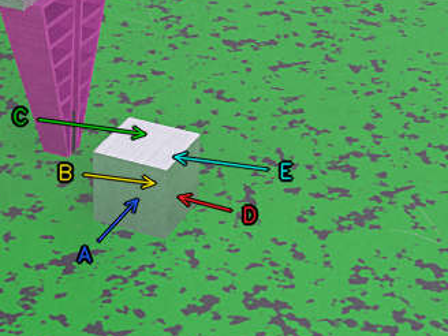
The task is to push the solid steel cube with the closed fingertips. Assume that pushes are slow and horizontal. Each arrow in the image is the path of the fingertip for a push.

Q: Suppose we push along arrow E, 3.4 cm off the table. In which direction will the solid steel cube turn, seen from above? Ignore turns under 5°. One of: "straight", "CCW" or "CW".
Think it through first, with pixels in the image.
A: The push goes from (267, 169) to (175, 156).
In the image, it goes mostly left.
The center of mass is at (146, 177). Projected to the push's height, it's at (147, 152).
The push's line passes through the center of mass.
Pushing left, through the center of mass, slides it with almost no turn.
Answer: straight
